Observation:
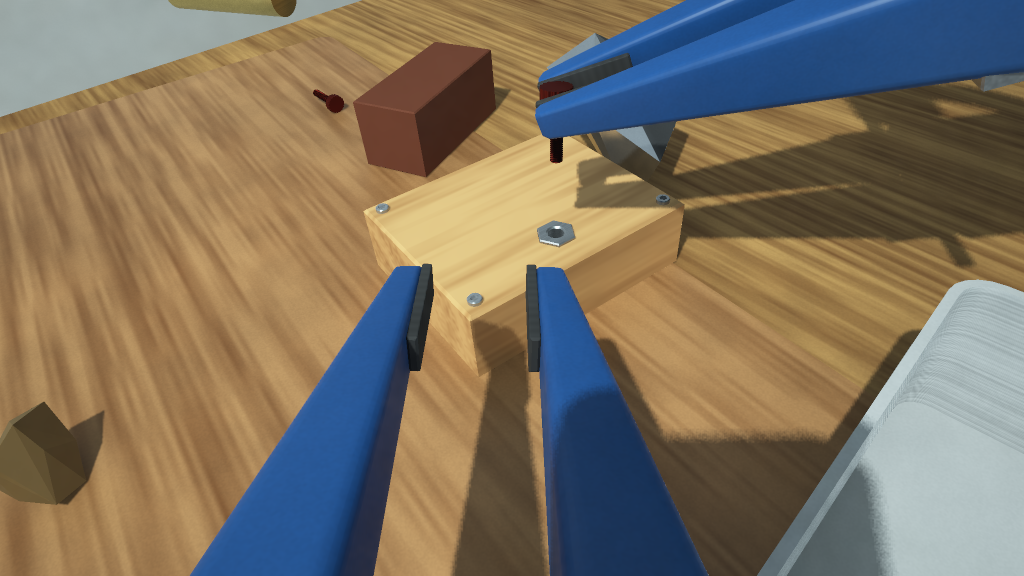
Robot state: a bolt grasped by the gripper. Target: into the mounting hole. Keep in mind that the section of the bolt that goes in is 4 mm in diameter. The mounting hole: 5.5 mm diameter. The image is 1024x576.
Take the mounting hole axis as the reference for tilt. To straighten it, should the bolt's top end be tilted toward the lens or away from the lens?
Toward the lens, 7 degrees.
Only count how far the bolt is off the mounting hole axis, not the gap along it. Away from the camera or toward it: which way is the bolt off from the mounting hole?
toward
